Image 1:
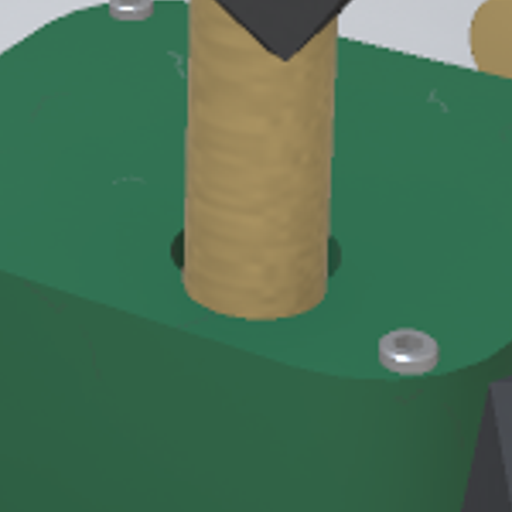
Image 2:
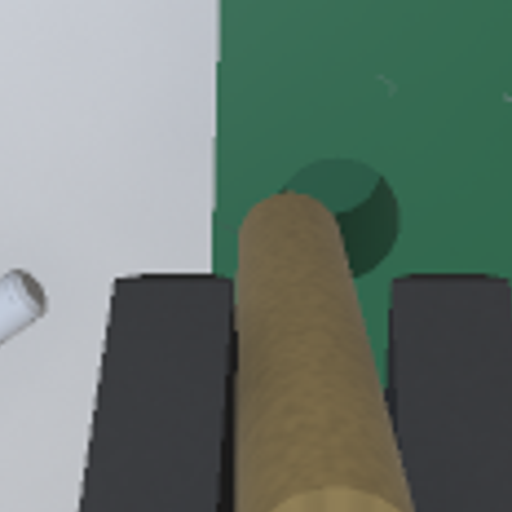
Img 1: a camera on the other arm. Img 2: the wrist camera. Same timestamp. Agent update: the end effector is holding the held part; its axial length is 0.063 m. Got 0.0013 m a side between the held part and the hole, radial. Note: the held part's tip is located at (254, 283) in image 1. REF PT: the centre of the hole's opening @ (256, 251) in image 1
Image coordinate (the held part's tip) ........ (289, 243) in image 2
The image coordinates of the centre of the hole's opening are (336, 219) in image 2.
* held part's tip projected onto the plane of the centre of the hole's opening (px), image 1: (254, 288)
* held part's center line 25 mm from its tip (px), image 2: (300, 330)
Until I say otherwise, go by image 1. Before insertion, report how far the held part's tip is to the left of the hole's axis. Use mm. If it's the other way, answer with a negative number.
0.1
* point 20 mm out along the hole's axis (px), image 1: (258, 24)
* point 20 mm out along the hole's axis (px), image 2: (344, 282)
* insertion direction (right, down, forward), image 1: [0.03, 0.94, 0.33]
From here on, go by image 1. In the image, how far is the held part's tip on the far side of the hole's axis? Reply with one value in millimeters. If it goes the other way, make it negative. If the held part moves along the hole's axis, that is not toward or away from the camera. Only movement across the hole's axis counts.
-5.6
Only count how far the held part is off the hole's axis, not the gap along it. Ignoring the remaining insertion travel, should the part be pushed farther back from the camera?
Yes.
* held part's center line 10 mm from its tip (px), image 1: (258, 167)
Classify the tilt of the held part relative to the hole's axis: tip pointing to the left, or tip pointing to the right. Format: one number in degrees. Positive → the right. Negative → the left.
-1
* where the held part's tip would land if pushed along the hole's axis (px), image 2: (289, 242)
